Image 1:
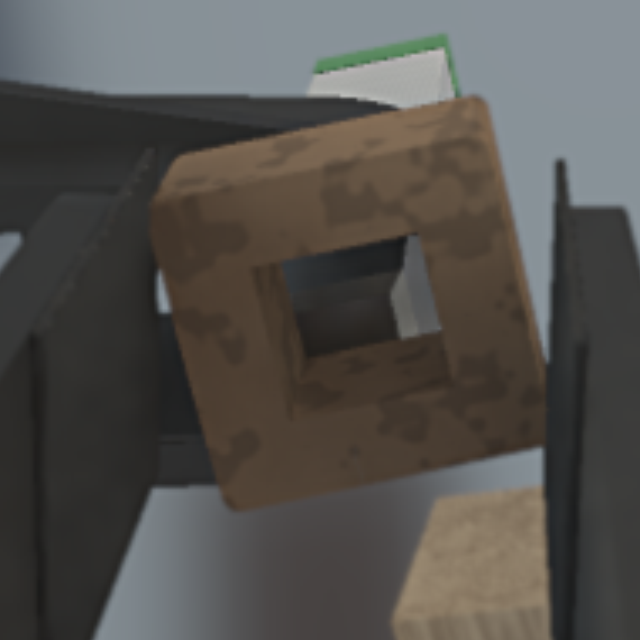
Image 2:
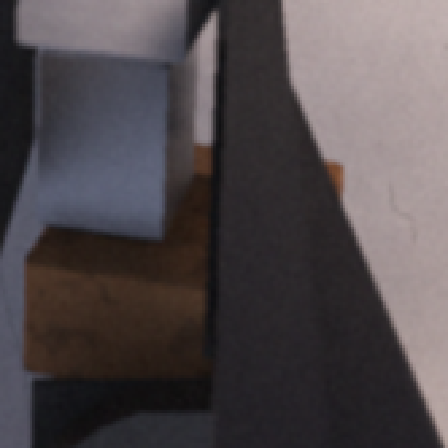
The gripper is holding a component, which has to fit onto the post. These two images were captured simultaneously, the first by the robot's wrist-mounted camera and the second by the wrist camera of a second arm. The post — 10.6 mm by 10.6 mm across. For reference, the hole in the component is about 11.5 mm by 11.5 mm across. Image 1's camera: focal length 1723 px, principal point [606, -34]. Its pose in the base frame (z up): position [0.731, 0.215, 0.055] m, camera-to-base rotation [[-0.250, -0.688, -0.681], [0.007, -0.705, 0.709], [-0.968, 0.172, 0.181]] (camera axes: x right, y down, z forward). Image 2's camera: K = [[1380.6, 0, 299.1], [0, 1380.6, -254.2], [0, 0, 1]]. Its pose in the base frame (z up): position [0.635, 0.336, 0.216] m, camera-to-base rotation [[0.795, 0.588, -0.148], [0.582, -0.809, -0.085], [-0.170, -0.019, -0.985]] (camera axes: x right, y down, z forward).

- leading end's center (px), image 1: [364, 271]
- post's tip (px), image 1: [347, 355]
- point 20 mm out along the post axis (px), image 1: [320, 493]
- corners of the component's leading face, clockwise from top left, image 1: [169, 156], [485, 90], [551, 381], [246, 446]
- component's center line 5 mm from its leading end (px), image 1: [358, 298]
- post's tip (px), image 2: [117, 211]
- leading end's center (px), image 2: [196, 207]
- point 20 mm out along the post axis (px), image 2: [111, 418]
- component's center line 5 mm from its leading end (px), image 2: [194, 259]
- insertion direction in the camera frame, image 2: [0.05, -0.98, -0.19]
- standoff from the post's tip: 0.02 cm
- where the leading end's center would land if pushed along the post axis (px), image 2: [196, 205]
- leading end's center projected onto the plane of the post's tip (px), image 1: [364, 270]

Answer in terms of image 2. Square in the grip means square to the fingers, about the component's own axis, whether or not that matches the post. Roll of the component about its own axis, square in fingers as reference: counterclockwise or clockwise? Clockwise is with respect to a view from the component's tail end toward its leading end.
counterclockwise

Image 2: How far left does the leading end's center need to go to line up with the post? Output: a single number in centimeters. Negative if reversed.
0.67

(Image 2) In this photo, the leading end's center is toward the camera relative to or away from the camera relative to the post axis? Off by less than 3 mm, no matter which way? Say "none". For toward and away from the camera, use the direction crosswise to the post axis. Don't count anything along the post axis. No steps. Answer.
none

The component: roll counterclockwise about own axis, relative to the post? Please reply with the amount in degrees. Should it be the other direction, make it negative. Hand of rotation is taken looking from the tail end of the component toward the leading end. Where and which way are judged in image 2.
0.0

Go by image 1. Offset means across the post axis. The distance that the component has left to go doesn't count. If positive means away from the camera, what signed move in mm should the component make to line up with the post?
+6.8 mm
